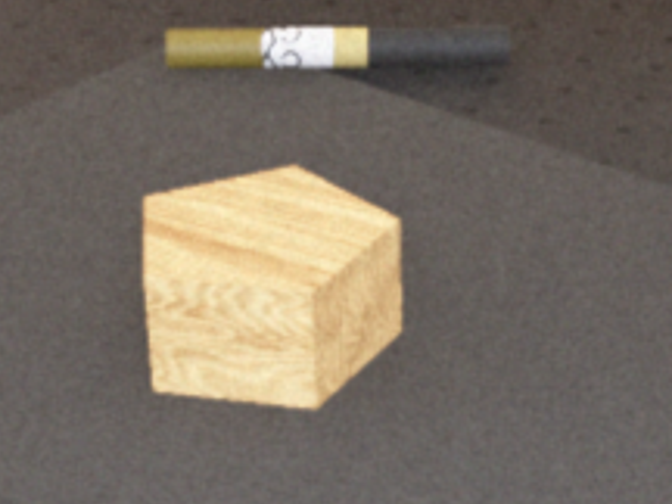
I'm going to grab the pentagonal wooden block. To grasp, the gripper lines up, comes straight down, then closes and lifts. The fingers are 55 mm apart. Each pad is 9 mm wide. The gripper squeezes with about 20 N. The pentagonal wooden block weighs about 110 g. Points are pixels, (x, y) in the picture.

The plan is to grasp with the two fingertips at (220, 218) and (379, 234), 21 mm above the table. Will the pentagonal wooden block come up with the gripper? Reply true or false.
false
